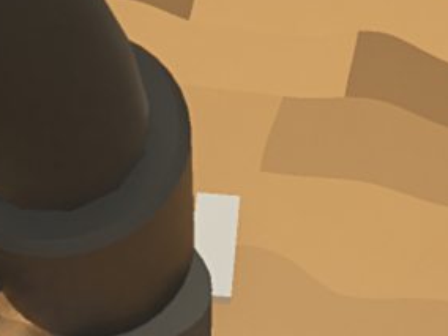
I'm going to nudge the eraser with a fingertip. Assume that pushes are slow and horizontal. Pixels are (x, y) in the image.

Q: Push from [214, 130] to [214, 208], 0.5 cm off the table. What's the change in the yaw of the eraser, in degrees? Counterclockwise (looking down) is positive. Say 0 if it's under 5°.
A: 0
